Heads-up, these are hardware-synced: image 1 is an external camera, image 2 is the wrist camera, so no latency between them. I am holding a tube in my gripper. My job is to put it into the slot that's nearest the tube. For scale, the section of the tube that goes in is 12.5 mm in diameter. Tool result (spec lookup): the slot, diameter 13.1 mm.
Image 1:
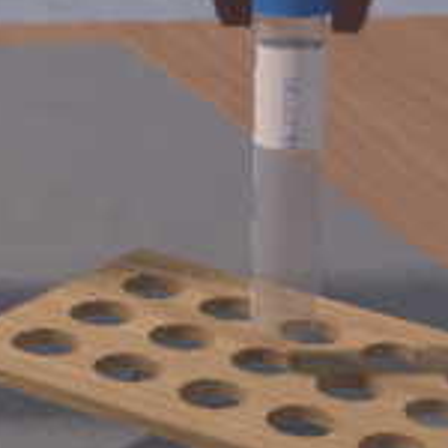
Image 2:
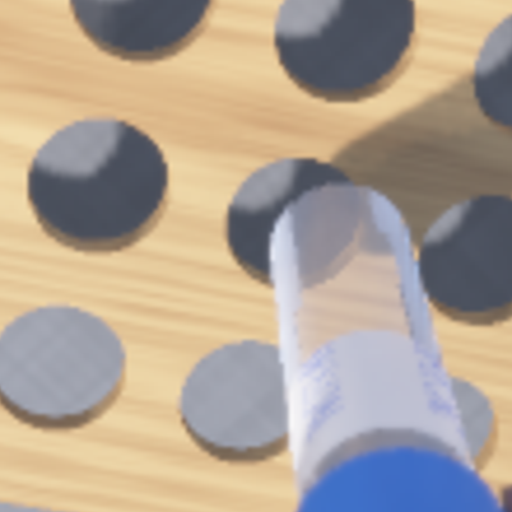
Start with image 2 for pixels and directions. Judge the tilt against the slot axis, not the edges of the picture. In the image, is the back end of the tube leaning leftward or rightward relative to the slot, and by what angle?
Leftward, 3°
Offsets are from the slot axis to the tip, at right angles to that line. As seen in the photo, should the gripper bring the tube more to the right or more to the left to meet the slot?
It should bring it more to the left.
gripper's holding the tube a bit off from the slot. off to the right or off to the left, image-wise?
to the right
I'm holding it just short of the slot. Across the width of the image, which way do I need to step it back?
To the left.
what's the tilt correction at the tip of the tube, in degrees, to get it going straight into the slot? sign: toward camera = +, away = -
+4°
